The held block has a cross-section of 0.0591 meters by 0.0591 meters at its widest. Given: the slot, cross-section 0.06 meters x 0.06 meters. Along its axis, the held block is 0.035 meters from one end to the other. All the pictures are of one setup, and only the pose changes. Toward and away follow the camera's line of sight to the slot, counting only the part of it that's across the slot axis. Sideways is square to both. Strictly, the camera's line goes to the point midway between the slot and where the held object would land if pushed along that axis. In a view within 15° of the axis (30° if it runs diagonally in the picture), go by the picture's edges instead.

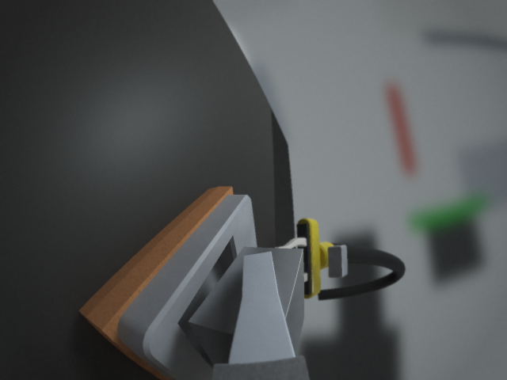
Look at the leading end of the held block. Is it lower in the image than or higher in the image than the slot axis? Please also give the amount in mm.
Lower, 3 mm
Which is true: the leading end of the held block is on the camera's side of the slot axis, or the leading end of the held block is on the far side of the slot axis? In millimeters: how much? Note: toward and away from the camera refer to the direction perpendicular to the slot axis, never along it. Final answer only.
Camera's side, 2 mm
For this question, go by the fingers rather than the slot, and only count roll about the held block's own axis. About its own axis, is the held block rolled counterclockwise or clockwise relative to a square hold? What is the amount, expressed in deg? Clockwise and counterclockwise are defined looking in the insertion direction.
Clockwise, 7 degrees
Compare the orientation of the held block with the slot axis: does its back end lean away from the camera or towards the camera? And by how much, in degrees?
Towards, 5 degrees
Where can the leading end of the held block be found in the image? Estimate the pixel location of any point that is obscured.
[233, 316]
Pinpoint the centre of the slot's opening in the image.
[223, 309]

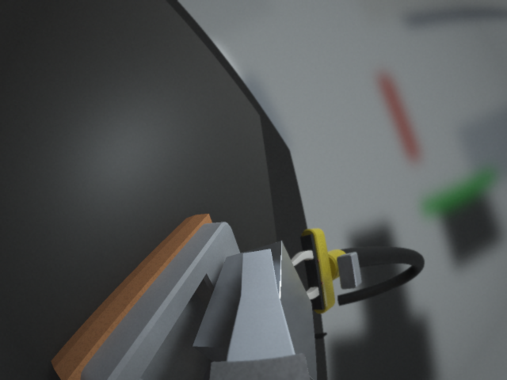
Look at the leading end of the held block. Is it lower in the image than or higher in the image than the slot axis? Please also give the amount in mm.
Higher, 20 mm
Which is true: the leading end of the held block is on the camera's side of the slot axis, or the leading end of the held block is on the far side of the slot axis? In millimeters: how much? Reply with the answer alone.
Far side, 11 mm
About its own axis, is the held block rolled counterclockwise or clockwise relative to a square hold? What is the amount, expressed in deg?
Clockwise, 1 degree
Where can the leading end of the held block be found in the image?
[240, 326]
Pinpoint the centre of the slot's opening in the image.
[206, 354]

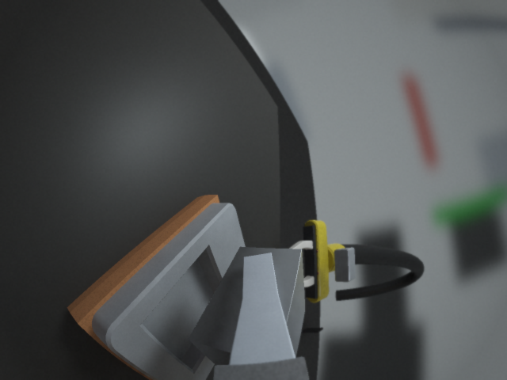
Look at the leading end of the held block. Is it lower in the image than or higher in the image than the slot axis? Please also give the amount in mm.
Higher, 5 mm
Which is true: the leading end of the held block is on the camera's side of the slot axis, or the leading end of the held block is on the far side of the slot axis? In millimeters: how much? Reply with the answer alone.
0 mm
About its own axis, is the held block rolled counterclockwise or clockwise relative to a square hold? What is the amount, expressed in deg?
Counterclockwise, 2 degrees
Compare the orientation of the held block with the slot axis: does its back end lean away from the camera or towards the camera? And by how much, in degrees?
Away, 1 degree
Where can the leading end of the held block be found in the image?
[234, 317]
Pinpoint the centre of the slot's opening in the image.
[199, 315]
